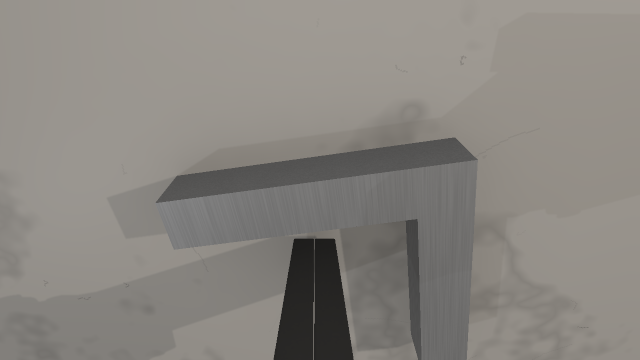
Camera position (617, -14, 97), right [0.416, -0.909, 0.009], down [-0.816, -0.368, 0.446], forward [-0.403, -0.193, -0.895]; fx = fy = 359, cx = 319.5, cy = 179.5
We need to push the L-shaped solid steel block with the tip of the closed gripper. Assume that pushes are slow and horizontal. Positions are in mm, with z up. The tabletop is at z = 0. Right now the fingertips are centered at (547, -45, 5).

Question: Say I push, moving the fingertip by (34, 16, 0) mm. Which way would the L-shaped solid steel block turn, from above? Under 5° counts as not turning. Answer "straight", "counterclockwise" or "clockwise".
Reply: clockwise

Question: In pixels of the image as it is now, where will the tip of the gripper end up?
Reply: (311, 156)

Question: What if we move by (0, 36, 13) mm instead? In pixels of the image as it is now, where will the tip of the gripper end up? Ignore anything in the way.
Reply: (194, 252)

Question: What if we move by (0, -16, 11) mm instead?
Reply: (361, 304)

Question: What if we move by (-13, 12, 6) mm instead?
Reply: (264, 294)
